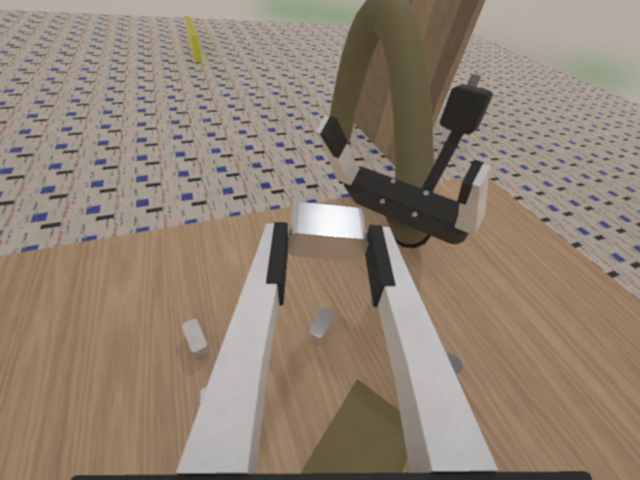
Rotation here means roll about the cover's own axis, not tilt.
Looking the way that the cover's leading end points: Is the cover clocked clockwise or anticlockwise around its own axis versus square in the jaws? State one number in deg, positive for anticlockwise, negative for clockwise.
-5
